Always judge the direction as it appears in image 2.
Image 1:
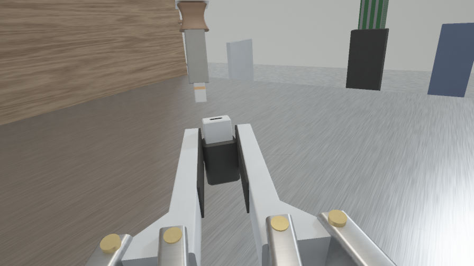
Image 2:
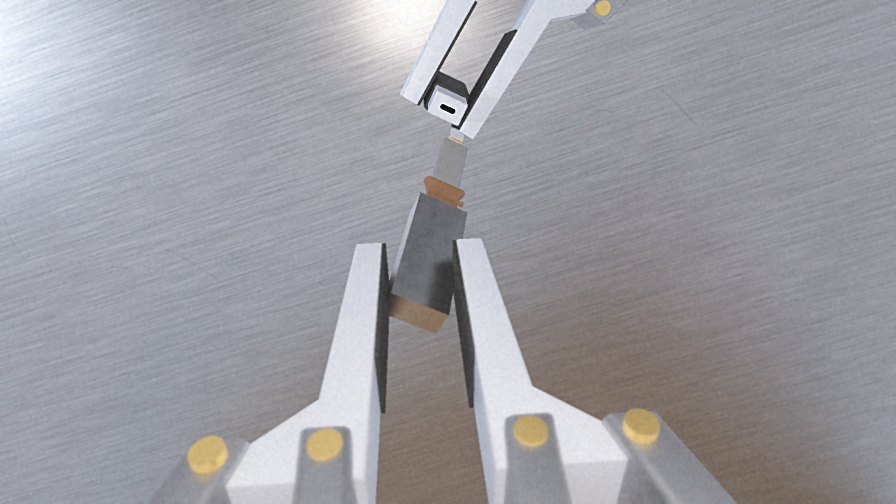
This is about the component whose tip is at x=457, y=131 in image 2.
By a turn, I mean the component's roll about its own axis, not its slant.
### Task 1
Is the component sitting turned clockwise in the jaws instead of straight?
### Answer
Yes

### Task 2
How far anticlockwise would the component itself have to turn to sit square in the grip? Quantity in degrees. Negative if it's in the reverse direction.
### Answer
+23
